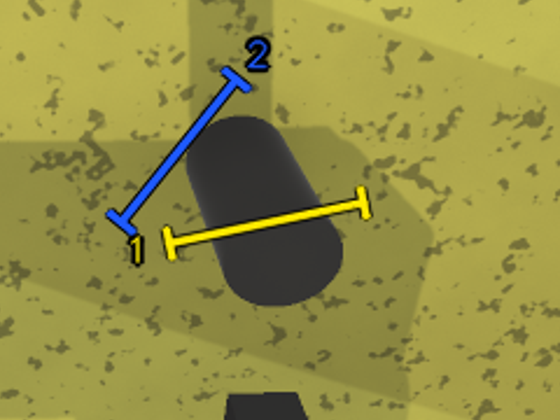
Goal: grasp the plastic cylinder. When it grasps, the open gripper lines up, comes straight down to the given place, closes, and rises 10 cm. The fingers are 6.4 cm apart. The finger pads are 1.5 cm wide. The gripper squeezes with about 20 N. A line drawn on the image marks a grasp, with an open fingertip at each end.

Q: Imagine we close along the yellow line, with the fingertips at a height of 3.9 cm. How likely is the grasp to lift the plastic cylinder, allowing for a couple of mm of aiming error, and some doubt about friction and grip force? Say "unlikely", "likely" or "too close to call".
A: likely
